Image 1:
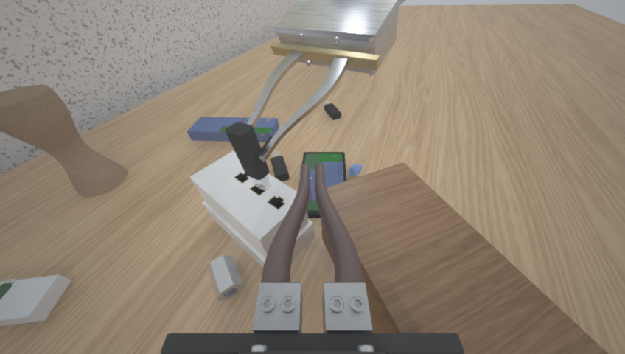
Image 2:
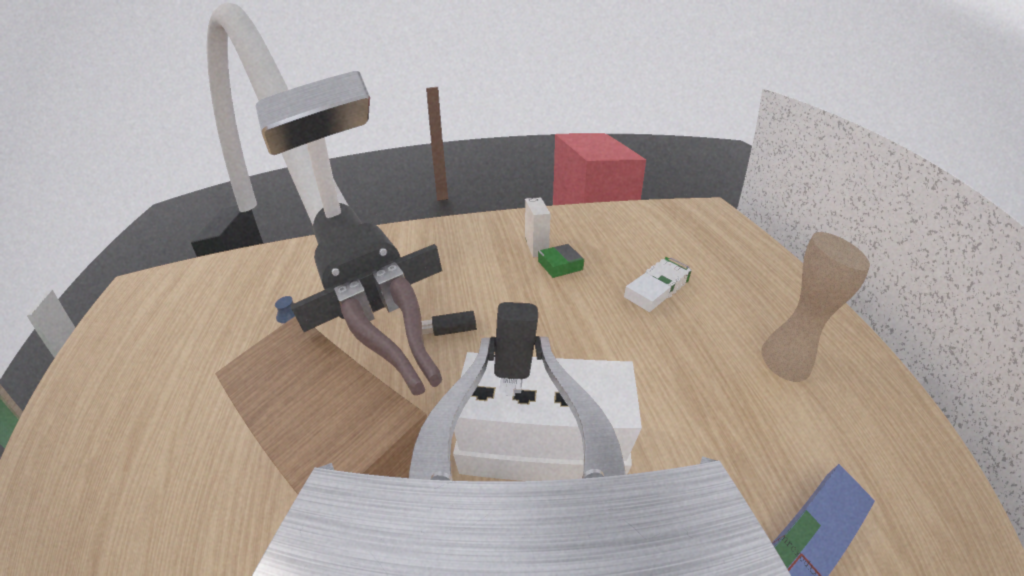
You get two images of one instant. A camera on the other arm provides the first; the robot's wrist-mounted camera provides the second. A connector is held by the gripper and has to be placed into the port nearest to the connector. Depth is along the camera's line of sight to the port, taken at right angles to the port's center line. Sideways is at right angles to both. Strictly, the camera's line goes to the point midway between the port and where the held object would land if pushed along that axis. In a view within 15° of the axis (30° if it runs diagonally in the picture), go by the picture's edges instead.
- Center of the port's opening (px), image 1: (257, 189)
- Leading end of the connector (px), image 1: (263, 186)
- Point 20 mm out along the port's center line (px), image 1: (252, 172)
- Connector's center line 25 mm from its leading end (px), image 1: (253, 163)
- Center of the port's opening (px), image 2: (524, 395)
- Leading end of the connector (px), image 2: (510, 388)
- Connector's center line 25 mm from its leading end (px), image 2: (513, 356)
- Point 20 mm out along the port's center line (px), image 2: (524, 372)
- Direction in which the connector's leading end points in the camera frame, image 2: [-0.07, 0.81, 0.58]
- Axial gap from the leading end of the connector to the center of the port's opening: 7.8 mm
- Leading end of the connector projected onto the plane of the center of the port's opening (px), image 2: (510, 396)
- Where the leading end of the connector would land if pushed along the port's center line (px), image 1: (265, 192)

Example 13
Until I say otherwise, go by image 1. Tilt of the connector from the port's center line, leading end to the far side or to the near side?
Near side

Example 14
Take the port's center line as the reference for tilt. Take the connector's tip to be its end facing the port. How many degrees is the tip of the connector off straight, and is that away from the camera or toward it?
4°, toward the camera

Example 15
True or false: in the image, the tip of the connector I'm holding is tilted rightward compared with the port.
True

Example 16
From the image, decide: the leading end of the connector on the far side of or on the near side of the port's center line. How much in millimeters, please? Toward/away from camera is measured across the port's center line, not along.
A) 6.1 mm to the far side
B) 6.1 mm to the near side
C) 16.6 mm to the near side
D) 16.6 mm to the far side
B

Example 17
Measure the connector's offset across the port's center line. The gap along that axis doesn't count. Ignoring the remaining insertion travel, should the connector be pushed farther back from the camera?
Yes.
